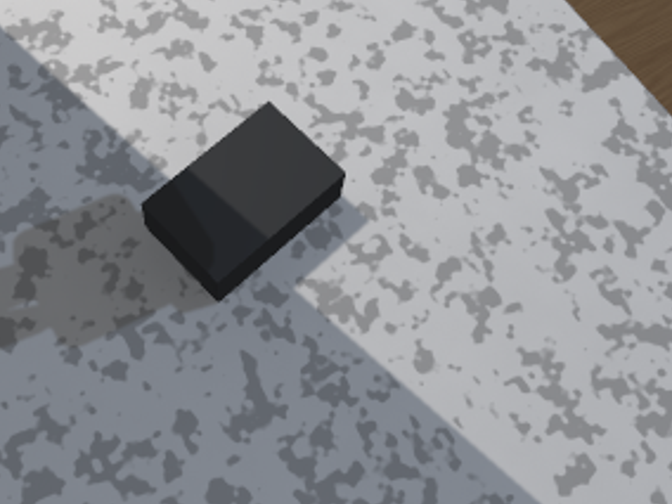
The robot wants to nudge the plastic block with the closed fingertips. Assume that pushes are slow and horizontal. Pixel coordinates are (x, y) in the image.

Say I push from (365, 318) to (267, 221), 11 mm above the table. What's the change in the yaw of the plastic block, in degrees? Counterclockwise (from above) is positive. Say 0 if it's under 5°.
0
